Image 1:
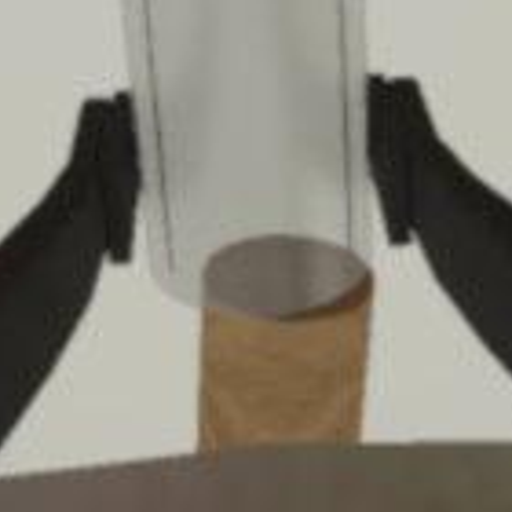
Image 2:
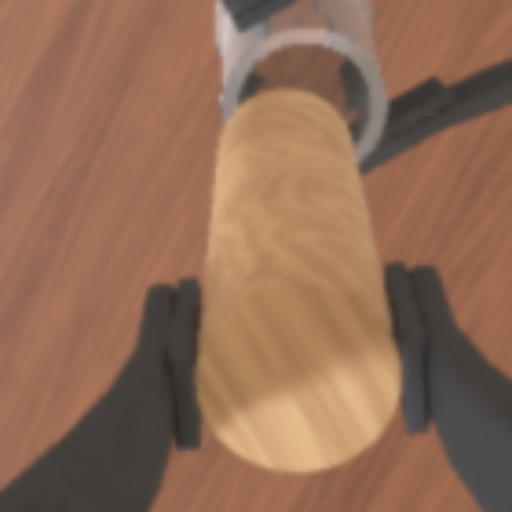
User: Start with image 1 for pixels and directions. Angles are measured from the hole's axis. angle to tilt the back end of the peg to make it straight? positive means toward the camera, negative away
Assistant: -2°
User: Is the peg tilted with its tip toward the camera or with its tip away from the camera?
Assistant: It's tilted 2° with its tip away from the camera.
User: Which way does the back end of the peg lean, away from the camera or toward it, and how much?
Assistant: Toward the camera, 2 degrees.
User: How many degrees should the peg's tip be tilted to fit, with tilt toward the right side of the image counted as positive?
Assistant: -6°
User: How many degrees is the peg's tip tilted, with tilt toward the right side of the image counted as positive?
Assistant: 6°
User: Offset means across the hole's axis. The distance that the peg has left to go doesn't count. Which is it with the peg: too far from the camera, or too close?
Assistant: Too far from the camera, 4.8 mm.
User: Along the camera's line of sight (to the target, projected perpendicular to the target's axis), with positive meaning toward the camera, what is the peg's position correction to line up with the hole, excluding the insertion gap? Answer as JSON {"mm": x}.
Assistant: {"mm": 4.8}
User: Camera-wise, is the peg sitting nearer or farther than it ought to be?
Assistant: farther
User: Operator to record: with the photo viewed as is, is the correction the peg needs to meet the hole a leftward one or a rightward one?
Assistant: Leftward
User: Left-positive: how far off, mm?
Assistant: -2.8 mm
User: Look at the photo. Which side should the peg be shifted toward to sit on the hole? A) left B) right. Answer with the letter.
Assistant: A
